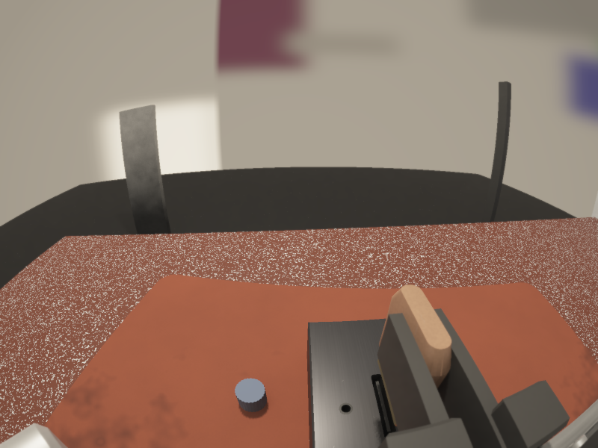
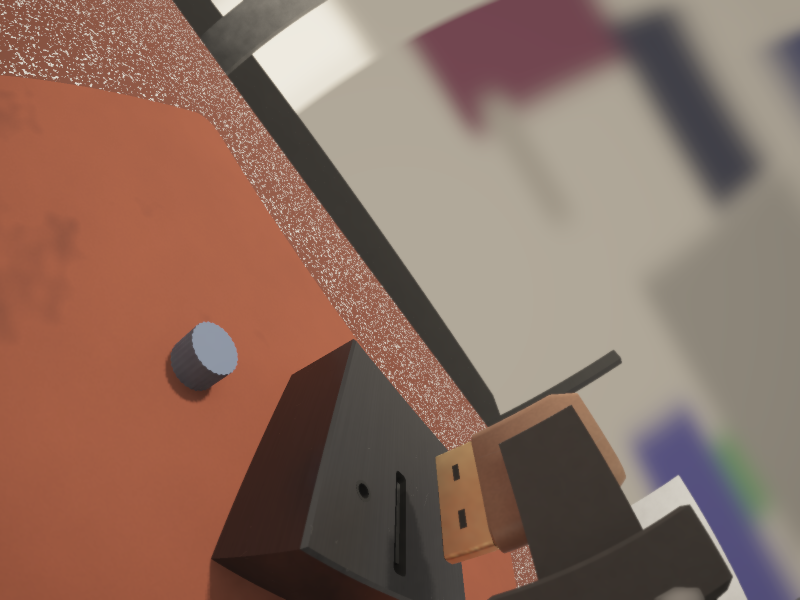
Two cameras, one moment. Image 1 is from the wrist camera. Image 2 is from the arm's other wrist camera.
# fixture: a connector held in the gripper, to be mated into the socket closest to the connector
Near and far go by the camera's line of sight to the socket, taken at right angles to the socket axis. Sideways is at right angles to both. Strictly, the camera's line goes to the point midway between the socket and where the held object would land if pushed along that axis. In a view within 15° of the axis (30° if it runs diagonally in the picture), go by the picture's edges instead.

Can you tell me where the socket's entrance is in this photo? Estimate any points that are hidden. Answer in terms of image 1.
[383, 404]

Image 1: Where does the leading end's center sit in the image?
[391, 390]

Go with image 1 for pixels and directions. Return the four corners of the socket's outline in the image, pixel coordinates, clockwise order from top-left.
[370, 374], [381, 373], [397, 436], [384, 439]

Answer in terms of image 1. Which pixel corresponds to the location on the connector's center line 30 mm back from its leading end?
[415, 336]

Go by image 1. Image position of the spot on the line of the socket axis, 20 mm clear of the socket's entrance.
[396, 378]

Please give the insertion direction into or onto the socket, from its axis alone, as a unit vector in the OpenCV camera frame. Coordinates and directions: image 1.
[0.00, 0.92, 0.39]

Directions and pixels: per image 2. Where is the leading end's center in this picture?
[443, 506]

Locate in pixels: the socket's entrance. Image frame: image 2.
[400, 519]

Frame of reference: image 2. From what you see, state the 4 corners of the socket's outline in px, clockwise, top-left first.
[396, 468], [406, 477], [406, 578], [393, 571]

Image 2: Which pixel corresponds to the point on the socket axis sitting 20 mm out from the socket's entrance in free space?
[474, 493]

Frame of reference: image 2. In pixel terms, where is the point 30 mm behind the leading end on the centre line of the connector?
[563, 453]

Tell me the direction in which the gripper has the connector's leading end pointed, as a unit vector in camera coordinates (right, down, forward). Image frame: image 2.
[-0.84, 0.50, 0.22]

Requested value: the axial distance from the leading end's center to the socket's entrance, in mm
11.9 mm

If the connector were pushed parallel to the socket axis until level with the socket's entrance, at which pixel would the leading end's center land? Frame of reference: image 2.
[400, 520]

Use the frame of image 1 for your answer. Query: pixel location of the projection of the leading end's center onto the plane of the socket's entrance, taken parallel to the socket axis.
[383, 404]

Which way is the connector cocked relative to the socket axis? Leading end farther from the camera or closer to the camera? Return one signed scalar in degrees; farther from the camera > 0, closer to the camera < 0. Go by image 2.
0
